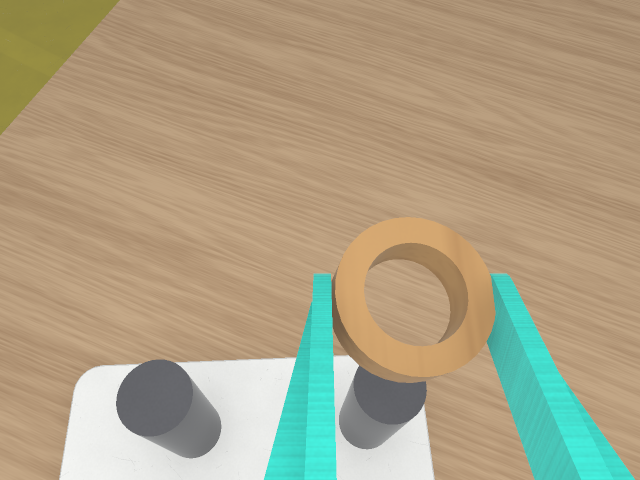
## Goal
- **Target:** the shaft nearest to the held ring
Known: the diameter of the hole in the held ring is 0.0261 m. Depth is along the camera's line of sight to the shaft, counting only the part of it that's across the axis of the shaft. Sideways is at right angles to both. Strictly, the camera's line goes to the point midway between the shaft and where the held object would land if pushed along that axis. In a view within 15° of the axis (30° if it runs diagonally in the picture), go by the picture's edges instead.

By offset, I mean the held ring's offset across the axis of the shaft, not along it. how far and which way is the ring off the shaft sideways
8.3 mm left
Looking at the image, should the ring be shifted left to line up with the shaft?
No
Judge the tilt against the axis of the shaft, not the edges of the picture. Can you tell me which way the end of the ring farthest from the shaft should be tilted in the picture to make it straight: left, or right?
Left
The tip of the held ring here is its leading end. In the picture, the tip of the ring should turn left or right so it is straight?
right
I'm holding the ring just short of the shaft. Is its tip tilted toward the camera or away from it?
Away from the camera.
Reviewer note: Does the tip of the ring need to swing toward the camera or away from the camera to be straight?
The tip needs to swing 3° toward the camera.
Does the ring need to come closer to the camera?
Yes.
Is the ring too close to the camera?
No.
